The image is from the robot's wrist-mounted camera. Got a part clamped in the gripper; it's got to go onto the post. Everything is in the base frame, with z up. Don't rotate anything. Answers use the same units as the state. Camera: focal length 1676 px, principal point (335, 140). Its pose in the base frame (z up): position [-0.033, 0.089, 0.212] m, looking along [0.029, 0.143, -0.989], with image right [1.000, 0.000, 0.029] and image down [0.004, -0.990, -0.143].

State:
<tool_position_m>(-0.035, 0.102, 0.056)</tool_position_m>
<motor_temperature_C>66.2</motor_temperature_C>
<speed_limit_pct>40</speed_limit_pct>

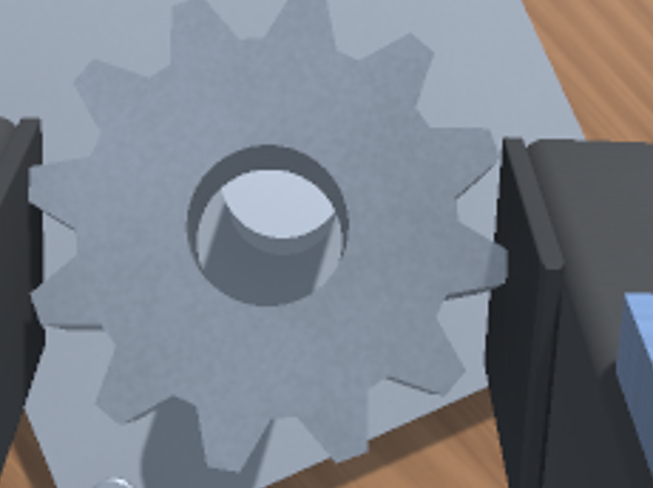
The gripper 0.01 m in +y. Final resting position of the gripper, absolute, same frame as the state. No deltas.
(-0.035, 0.112, 0.056)
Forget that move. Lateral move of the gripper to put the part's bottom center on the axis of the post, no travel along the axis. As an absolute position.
(-0.034, 0.111, 0.056)
